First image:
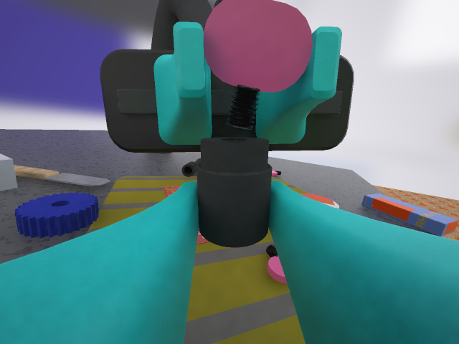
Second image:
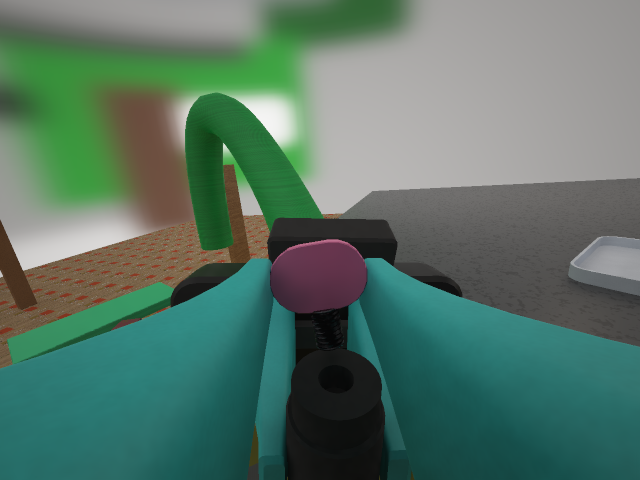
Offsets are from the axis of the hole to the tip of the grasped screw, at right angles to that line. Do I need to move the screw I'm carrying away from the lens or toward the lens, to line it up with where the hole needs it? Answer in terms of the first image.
I need to move it away from the lens.
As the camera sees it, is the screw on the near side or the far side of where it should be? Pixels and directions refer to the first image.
the near side
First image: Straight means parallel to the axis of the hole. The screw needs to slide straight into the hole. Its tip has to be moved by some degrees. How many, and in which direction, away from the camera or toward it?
10.4 degrees, toward the camera.
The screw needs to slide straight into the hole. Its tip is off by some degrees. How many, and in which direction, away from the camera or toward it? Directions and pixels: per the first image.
10.4 degrees, away from the camera.
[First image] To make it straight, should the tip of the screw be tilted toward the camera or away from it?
The tip should be tilted 10.4° toward the camera.
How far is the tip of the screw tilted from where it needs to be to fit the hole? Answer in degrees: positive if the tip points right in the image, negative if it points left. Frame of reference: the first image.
-11.0°
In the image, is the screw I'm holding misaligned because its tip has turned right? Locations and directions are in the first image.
No
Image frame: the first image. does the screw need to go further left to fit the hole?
yes
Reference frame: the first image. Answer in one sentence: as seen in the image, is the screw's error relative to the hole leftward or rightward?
Its error is rightward.
